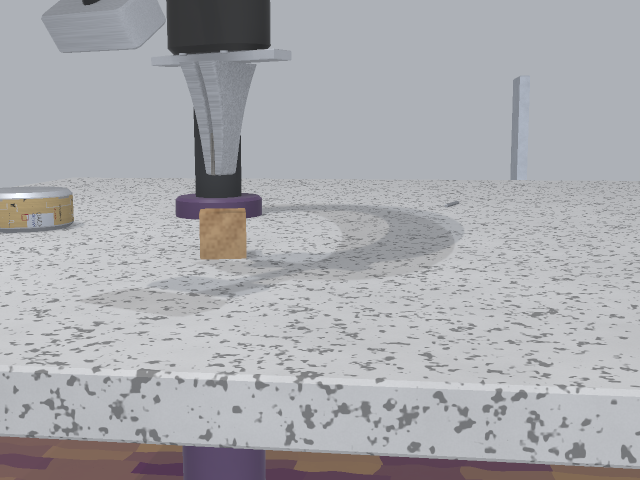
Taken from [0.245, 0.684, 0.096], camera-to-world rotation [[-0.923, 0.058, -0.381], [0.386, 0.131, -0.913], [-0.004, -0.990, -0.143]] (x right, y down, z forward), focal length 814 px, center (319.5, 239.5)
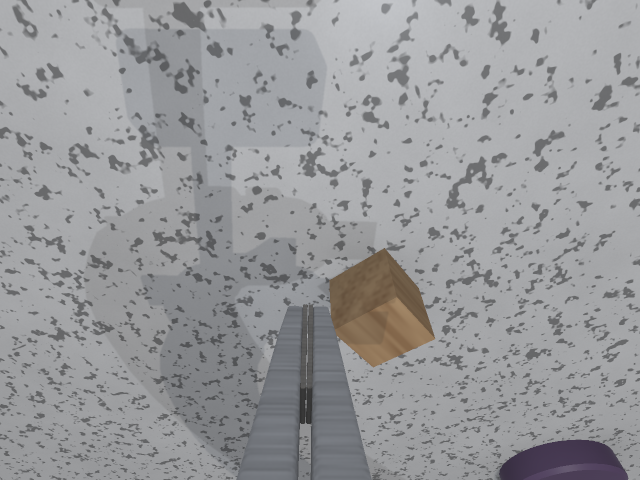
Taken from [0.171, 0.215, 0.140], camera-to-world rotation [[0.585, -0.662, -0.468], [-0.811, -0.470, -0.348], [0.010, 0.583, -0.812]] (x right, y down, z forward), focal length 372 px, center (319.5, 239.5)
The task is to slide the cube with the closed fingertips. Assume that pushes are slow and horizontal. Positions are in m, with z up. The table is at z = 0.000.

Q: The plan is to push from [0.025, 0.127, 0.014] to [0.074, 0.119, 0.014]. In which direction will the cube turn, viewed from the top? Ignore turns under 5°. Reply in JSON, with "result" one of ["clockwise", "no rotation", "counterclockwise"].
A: {"result": "no rotation"}
